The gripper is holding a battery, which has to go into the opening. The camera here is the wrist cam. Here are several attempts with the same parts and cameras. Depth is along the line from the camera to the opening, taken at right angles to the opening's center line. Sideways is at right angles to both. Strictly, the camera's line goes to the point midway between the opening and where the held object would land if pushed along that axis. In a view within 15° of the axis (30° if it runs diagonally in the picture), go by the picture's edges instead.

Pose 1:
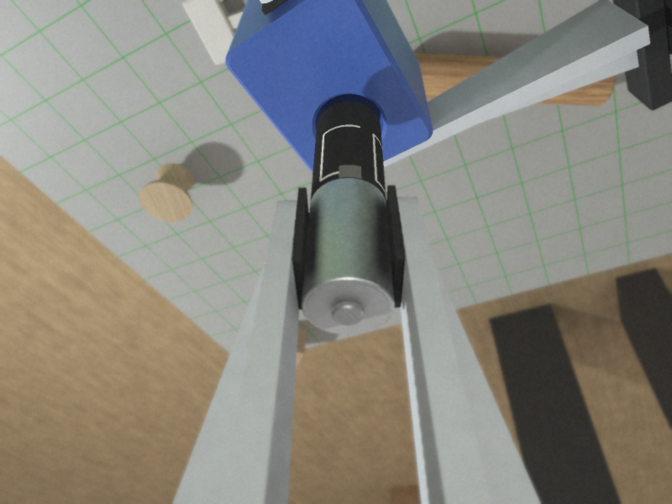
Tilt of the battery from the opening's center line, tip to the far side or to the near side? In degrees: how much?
0°
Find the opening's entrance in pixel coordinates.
(349, 127)

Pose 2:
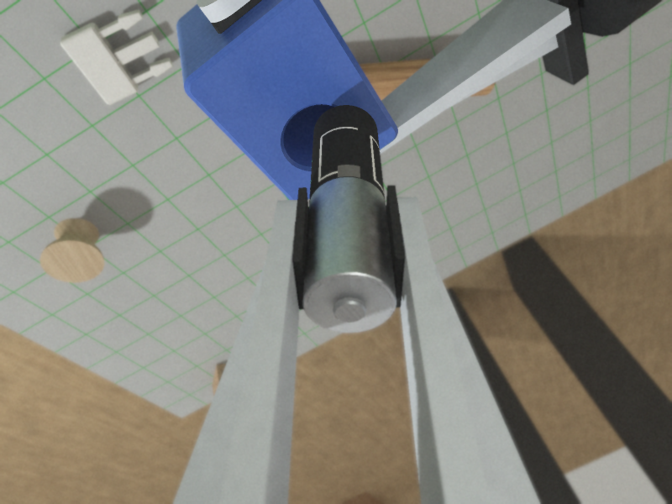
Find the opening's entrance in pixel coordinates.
(318, 138)

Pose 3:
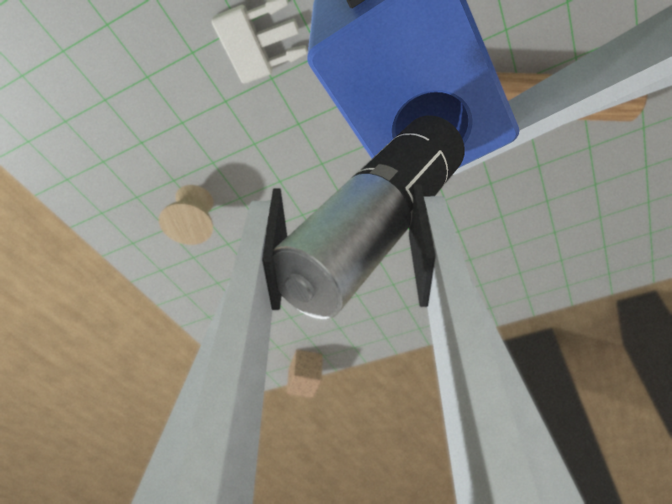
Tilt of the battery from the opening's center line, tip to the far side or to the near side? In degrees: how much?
13° to the far side
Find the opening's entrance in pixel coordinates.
(431, 128)

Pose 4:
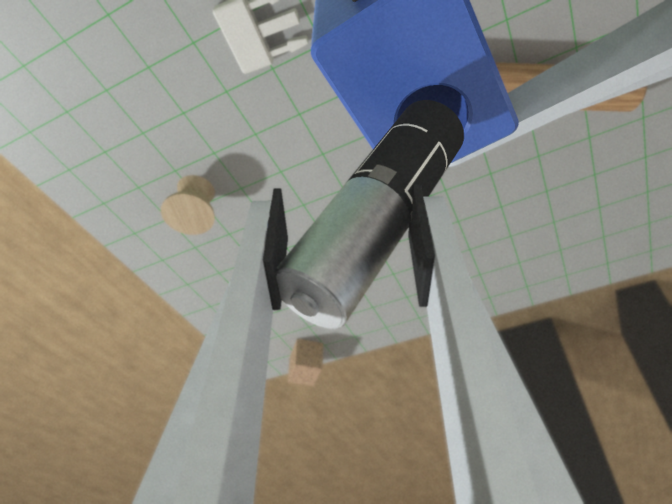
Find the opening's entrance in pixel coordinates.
(432, 120)

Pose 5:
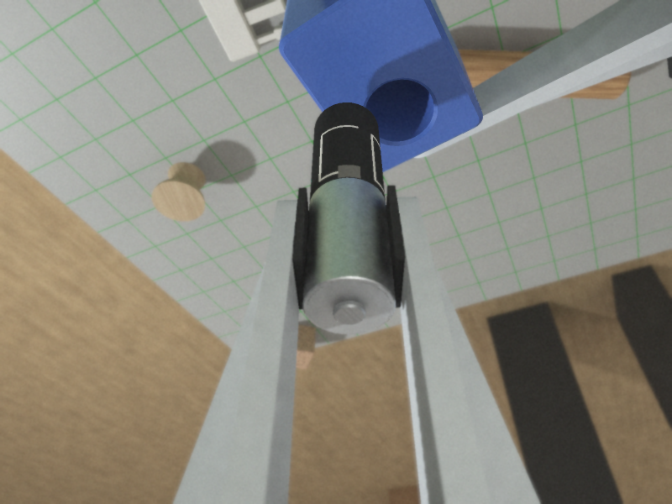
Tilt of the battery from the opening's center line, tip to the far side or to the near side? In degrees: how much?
0°
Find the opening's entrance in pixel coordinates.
(399, 113)

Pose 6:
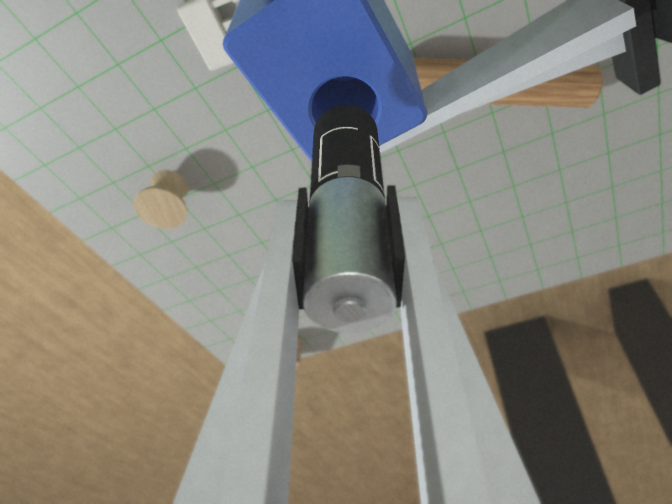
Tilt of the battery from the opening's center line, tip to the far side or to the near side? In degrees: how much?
0°
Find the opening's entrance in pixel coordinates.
(345, 110)

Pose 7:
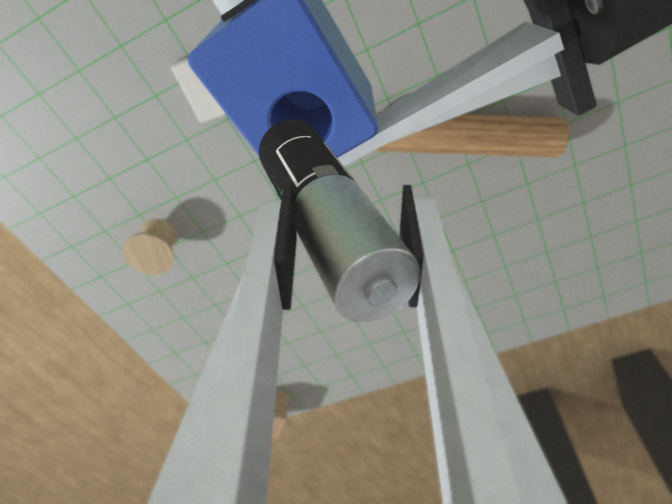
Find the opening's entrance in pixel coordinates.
(301, 123)

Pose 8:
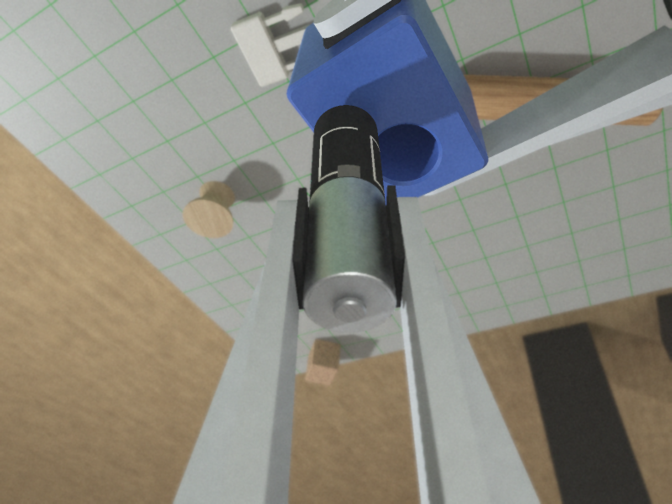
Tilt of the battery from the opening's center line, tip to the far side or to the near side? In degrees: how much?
1° to the far side
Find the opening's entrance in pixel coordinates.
(404, 155)
